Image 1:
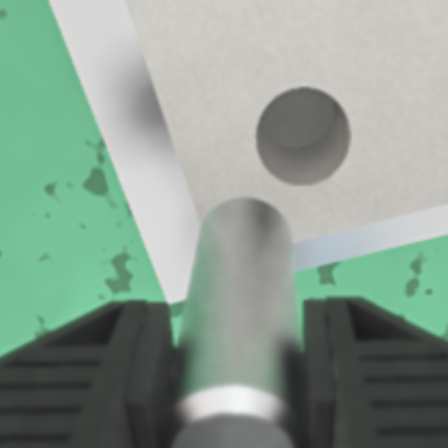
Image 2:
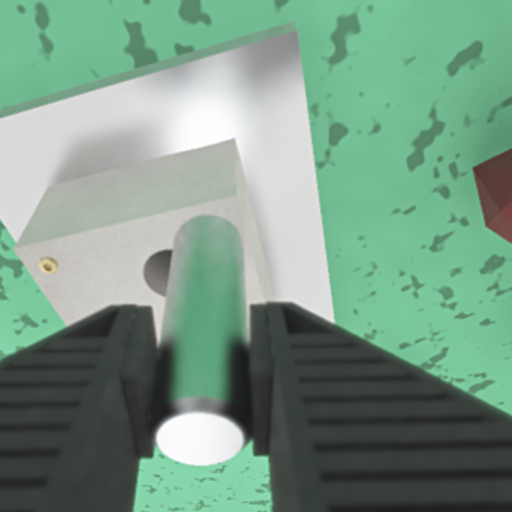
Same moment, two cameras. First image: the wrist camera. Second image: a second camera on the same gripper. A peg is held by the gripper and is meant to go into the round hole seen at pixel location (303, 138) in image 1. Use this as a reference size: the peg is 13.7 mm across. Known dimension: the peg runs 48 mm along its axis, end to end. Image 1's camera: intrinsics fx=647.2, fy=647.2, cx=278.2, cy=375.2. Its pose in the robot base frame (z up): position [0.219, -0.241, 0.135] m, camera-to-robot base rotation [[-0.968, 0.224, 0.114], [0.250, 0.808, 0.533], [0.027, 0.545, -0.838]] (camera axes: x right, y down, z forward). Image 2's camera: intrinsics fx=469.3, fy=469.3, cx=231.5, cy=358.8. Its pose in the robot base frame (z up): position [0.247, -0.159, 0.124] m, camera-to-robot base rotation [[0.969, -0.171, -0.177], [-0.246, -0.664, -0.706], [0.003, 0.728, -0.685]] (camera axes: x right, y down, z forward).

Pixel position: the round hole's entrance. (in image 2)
(173, 275)

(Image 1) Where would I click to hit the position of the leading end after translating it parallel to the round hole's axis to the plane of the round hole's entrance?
(246, 223)

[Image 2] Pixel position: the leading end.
(208, 243)

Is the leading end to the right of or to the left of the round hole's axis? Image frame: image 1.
left

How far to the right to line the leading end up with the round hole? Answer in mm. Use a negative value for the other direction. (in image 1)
9.4

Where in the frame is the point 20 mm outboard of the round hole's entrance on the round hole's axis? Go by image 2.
(165, 336)

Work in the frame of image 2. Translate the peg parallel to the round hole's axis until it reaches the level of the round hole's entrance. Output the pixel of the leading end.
(209, 225)

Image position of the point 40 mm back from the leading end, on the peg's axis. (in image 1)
(236, 405)

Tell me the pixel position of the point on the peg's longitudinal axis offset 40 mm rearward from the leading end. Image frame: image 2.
(202, 395)

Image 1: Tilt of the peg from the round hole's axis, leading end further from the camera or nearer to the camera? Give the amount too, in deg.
nearer, 2°

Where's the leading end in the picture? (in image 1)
(245, 238)

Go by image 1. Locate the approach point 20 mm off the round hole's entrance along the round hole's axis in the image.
(312, 178)

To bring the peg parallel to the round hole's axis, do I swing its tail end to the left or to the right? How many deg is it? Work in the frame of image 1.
right, 1°

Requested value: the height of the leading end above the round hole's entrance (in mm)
6.5 mm

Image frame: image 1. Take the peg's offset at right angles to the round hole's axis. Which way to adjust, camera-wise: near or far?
Near.

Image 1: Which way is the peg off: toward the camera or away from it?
Away from the camera, 12.1 mm.

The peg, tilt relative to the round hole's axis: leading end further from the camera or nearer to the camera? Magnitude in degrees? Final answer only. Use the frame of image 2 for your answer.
further, 2°

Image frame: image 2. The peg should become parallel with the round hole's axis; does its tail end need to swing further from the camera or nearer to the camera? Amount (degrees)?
further, 2°

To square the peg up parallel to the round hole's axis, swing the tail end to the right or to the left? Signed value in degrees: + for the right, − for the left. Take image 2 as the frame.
0
